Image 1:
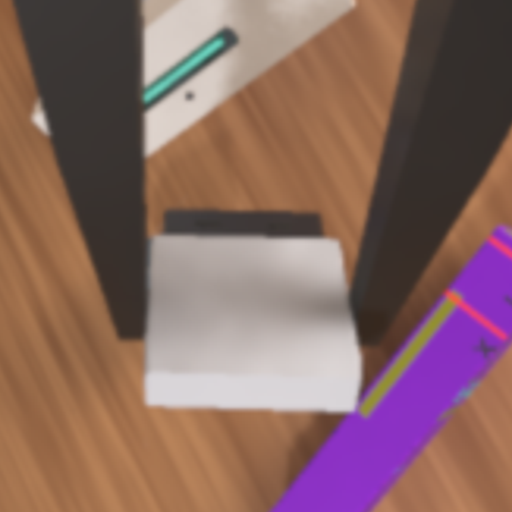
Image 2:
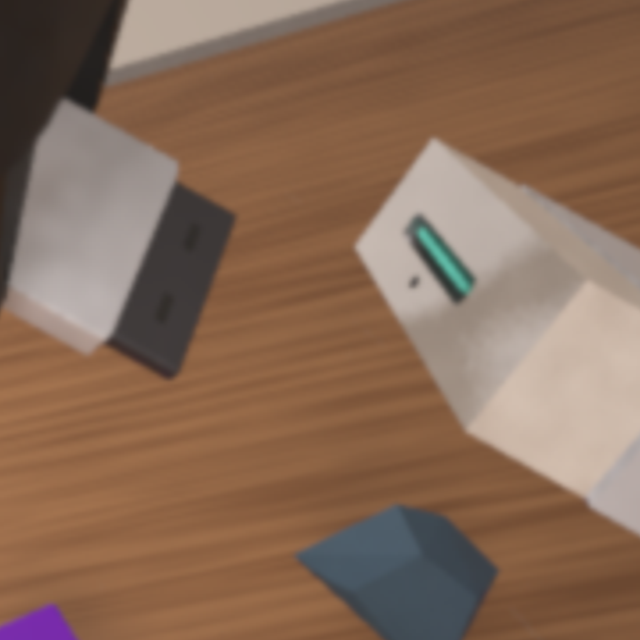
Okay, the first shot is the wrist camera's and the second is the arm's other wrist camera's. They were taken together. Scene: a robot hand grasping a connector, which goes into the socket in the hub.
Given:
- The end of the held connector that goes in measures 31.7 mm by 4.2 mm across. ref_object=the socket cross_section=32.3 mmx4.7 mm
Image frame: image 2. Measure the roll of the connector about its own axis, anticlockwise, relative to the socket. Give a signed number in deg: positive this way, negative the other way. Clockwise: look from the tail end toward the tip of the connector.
-40
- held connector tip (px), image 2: (204, 295)
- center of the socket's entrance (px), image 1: (173, 78)
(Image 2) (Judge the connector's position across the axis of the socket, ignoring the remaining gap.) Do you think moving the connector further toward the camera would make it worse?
No
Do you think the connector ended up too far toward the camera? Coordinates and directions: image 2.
No
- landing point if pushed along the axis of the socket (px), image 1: (238, 155)
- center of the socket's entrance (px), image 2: (436, 254)
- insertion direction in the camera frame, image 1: [0.04, -0.62, 0.79]
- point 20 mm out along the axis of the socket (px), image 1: (171, 124)
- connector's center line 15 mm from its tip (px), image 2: (120, 247)
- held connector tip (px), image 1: (242, 218)
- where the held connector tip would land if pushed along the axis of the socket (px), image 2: (344, 373)
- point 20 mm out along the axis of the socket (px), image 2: (318, 189)
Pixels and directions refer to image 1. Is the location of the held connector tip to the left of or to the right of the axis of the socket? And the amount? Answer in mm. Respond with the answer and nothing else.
right, 14 mm
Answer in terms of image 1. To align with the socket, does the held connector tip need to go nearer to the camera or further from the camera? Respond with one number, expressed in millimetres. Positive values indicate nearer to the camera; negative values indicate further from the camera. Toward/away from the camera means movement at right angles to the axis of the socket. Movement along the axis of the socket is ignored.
19
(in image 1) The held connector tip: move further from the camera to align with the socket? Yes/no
no
